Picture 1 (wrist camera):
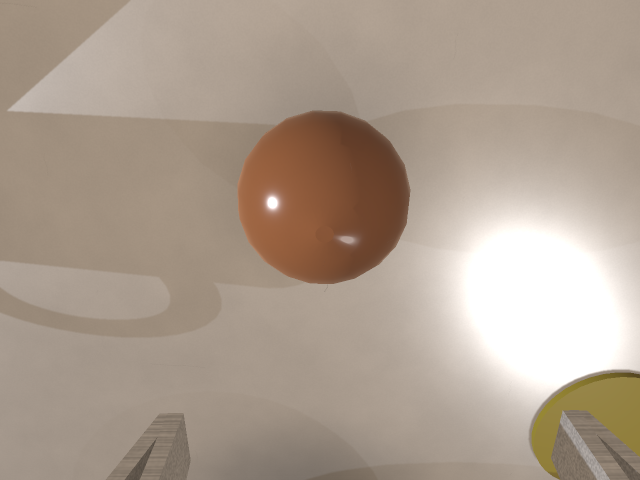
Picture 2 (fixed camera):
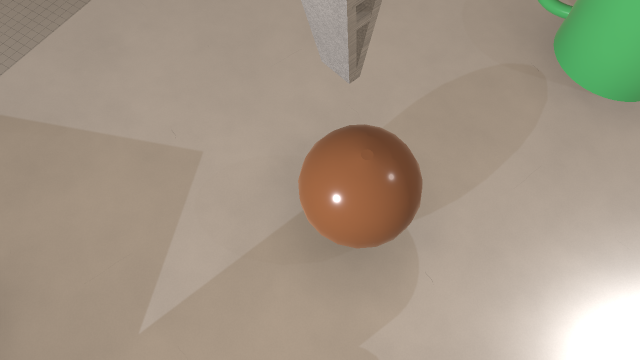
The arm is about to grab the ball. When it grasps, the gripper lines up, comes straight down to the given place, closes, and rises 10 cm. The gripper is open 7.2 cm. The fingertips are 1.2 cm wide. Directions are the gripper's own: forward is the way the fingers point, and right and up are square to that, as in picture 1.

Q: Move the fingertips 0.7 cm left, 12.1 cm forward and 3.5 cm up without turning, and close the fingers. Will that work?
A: No.
